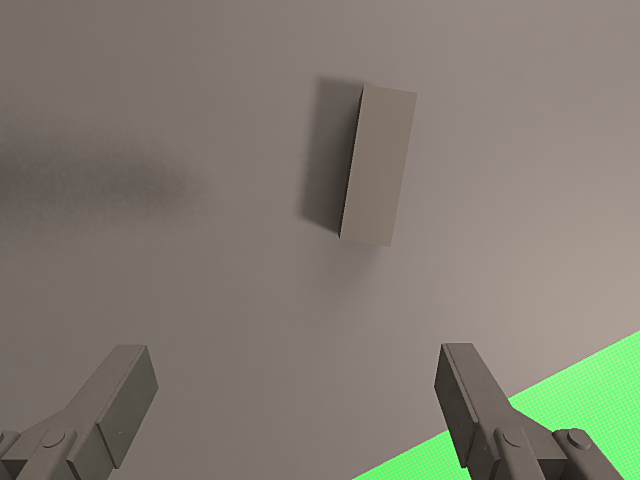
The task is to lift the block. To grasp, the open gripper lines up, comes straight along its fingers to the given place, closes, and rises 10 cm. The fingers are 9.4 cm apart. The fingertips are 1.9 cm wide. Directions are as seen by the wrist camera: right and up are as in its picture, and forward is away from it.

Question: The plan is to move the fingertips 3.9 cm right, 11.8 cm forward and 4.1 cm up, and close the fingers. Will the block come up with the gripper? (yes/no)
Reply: yes

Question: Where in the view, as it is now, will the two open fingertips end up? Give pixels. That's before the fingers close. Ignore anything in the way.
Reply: [294, 241] and [440, 240]

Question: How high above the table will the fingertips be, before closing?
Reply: 2.0 cm

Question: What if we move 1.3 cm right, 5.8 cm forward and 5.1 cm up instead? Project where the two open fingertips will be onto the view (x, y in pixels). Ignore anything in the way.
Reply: [233, 221] and [427, 219]

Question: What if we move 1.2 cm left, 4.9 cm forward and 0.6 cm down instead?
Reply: [175, 343] and [378, 342]

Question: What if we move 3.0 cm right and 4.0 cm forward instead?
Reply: [261, 334] and [476, 333]

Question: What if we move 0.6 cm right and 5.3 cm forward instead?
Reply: [214, 328] and [414, 327]

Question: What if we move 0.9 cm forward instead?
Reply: [165, 357] and [429, 356]

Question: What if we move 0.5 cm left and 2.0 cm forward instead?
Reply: [162, 349] and [406, 348]

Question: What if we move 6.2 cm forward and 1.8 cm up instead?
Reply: [209, 288] and [397, 287]
